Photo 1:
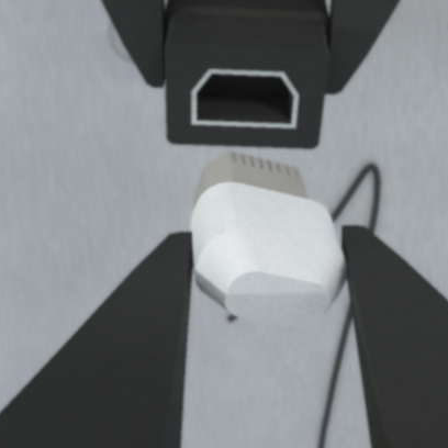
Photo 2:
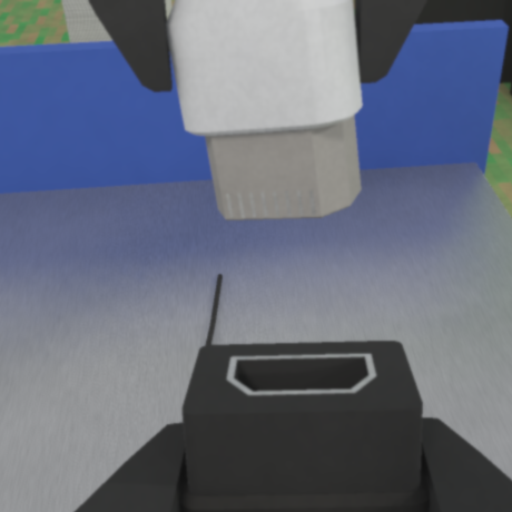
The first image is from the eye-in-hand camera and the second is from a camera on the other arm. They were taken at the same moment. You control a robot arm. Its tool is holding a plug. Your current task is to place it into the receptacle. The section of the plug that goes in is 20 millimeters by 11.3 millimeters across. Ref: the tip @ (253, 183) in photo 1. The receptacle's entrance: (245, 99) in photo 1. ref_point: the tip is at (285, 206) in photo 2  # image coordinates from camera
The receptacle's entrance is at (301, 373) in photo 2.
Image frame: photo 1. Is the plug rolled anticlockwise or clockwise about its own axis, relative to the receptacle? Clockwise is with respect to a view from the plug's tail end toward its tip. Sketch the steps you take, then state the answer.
Across its tip, its midline runs from (202, 171) to (302, 195)
Matched to the receptacle, that would run from (199, 185) to (306, 182)
So it's rolled about 17° clockwise
So: clockwise

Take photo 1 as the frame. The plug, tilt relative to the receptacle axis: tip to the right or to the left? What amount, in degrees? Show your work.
Tip at (253, 183)
30 mm back along its center line: (276, 290)
If it were straight, that would be at (254, 304)
The difference has a component of 21.2 px to the right
At about 6.52 px/mm, that's 21.2 / 6.52 = 3.3 mm
Its tail end leans asin(3.3 / 30) = 6° that way, so its tip points to the left
So: left, 6°

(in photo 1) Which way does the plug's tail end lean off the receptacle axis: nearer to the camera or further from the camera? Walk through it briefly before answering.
If it were straight, the plug would be seen about 38° from end-on
It's seen about 34° from end-on
Its tail end leans 38 - 34 = 4° nearer to the camera, so its tip points further from the camera
So: nearer

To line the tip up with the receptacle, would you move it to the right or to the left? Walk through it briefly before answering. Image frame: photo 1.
Tip at (253, 183), receptacle at (245, 99)
Gap along the axis ≈ 25.3 mm
Pushed straight in, it lands at (252, 110)
Its miss has a component of 7.6 px to the right
Scale that way ≈ 4.69 px/mm
Offset = 7.6 / 4.69 = 1.6 mm
So: left

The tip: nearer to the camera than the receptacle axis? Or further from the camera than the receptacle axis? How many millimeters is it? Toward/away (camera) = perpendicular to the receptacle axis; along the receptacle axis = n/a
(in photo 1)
further, 2.8 mm

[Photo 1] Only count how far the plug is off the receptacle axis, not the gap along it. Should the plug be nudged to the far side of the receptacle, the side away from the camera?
No
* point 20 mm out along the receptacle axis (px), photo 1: (244, 154)
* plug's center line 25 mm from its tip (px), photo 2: (258, 21)
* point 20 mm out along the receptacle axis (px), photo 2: (298, 246)
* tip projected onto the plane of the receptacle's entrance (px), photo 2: (289, 366)

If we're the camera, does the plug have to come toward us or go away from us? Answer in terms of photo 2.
toward us
